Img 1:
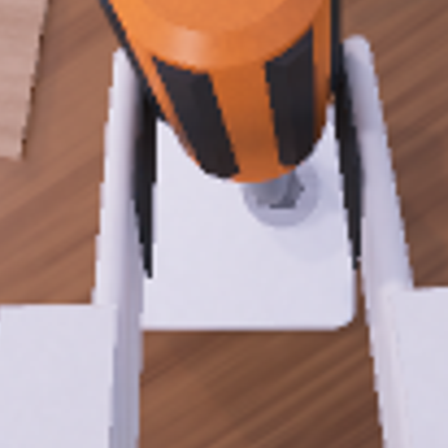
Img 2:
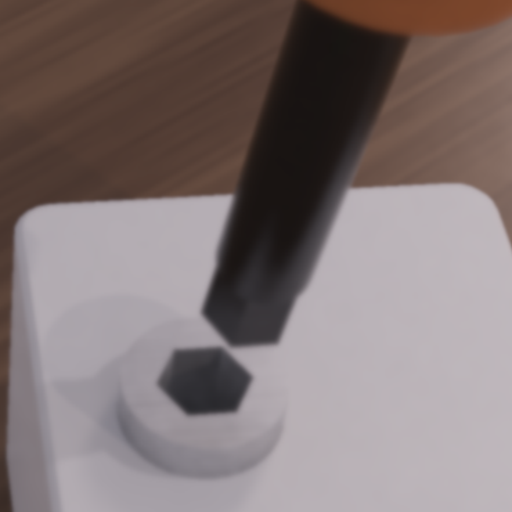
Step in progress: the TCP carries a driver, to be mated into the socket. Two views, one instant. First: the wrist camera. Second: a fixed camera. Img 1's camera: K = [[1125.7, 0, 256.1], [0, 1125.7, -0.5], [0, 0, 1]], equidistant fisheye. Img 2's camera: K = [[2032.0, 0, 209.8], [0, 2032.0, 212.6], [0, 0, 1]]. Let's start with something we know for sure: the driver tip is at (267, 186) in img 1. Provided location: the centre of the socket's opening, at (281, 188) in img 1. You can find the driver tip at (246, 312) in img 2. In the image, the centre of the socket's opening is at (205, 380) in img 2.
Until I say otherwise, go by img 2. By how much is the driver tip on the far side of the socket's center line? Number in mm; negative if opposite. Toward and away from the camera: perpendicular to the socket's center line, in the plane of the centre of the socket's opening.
0
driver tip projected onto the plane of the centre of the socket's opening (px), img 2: (235, 381)
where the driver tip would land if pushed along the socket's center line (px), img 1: (267, 187)
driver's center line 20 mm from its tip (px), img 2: (285, 206)

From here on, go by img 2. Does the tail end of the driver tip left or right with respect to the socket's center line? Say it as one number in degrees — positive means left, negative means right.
-6

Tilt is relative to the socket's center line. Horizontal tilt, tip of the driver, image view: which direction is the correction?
Right

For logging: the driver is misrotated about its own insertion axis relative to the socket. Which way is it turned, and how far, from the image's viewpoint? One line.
counterclockwise 2 degrees

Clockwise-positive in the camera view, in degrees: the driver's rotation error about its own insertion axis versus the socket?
-2°
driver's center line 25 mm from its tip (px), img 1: (261, 159)
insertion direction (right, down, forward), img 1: [0.01, 0.17, 0.99]
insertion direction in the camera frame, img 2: [-0.09, 0.70, 0.71]

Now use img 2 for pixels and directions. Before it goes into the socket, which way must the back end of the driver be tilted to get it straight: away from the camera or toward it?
The back end must be tilted 11° away from the camera.
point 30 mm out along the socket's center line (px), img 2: (234, 176)
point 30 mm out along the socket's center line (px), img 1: (282, 188)

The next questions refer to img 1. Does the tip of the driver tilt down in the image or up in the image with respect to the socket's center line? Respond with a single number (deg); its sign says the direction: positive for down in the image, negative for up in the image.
12

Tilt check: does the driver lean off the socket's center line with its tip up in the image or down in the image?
down

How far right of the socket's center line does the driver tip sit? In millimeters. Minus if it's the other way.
-3

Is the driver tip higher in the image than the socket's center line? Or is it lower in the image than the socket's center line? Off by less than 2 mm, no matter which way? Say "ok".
ok
